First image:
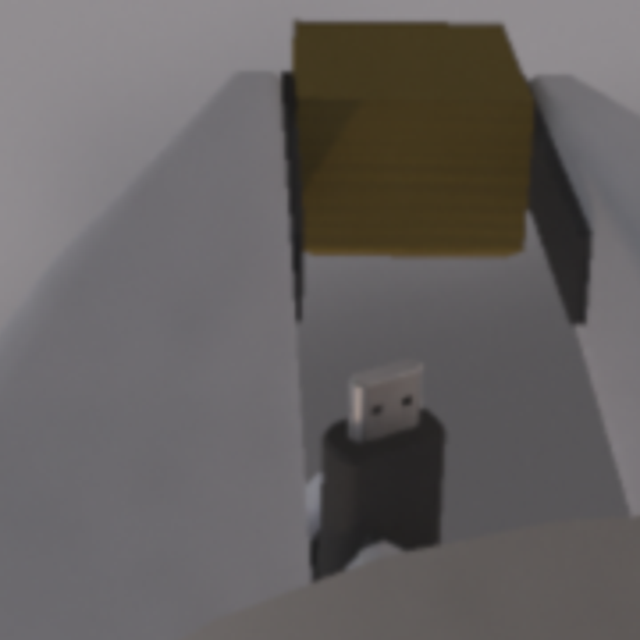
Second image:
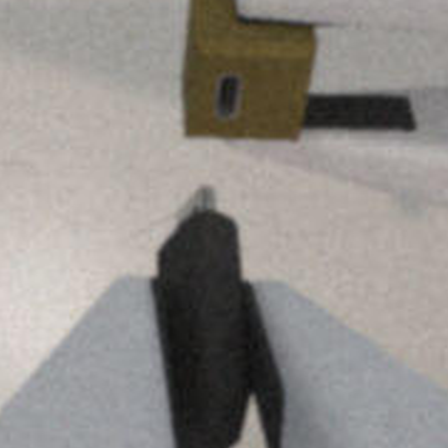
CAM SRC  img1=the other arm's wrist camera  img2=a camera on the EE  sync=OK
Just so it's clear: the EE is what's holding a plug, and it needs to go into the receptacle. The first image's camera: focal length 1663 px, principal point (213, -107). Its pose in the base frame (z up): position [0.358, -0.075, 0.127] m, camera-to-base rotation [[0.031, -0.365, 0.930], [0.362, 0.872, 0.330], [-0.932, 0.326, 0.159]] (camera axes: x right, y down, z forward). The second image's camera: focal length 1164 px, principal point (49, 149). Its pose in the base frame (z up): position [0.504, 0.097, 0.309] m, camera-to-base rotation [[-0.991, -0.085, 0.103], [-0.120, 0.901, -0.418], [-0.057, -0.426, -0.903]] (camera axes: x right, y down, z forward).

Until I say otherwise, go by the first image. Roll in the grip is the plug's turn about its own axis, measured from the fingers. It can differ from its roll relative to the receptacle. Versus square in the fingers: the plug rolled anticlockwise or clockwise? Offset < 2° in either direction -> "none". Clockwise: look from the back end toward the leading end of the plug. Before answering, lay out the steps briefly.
Across its leading end, its midline runs from (352, 381) to (419, 361)
Square in the fingers, that would run from (347, 370) to (426, 371)
So it's rolled about 28° clockwise
Final answer: clockwise
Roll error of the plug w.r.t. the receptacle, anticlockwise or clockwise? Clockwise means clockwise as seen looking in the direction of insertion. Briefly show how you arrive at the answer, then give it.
Across its leading end, its midline runs from (352, 381) to (419, 361)
Matched to the receptacle, that would run from (347, 370) to (426, 371)
So it's rolled about 28° clockwise
Final answer: clockwise
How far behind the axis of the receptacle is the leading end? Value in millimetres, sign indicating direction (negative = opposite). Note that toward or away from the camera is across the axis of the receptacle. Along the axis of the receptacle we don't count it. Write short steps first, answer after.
The first image: leading end at (386, 371), receptacle at (391, 199)
The second image: leading end at (194, 202), receptacle at (227, 96)
Let g be the gap along the axis, d the offset away from the first image's camera, and s the offset to the right in the first image
s ≈ 0.2 mm
In the first image it looks 17.5 mm out along the axis: 0.89 g - 0.45 d = 17.5
In the second image it looks -6.0 mm across the axis (right is positive): -1.0 d - 0.07 s = -6.0
Solving: g = 22.7 mm, d = 6.0 mm
Final answer: 6.0
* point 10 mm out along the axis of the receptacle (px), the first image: (388, 292)
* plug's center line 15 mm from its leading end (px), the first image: (381, 495)
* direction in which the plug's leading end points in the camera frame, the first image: [0.00, -0.96, -0.29]
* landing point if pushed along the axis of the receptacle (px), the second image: (188, 98)
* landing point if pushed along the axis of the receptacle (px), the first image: (394, 171)
